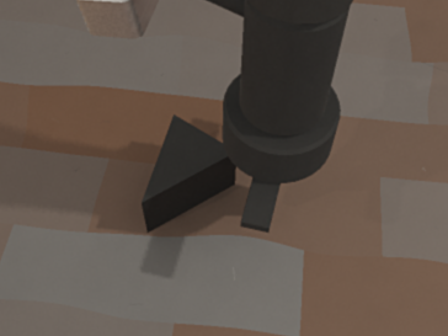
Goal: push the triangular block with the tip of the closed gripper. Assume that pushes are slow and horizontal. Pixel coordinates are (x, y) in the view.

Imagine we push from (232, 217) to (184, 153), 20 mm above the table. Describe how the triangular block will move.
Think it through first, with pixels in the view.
In the view, it goes mostly up.
The center of mass is at (185, 172).
The push's line passes right of the center of mass.
Pushing up, right of the center of mass, turns it counterclockwise.
Answer: It slides, and turns counterclockwise by about 45° (seen from above).
